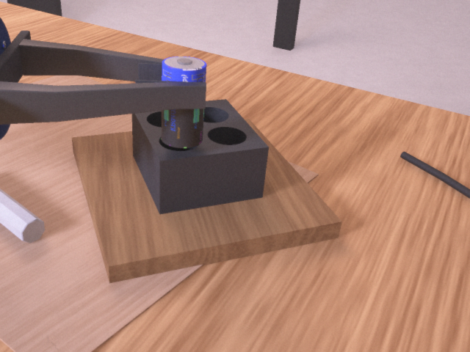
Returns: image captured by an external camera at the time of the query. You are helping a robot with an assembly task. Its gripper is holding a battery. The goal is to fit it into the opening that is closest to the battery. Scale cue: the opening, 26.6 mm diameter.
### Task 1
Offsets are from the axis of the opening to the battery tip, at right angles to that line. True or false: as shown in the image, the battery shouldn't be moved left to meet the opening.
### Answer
False
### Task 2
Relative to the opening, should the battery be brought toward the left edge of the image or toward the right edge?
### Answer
It should be brought toward the left edge.
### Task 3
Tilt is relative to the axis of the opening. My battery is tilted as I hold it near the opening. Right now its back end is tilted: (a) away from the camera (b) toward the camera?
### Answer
a
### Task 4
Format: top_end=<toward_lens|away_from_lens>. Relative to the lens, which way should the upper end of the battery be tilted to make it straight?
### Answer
top_end=toward_lens
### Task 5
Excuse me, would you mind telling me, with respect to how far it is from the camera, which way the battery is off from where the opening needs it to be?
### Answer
Too near the camera
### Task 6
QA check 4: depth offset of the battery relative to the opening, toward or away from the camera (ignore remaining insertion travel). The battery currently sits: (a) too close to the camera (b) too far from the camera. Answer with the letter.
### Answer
a
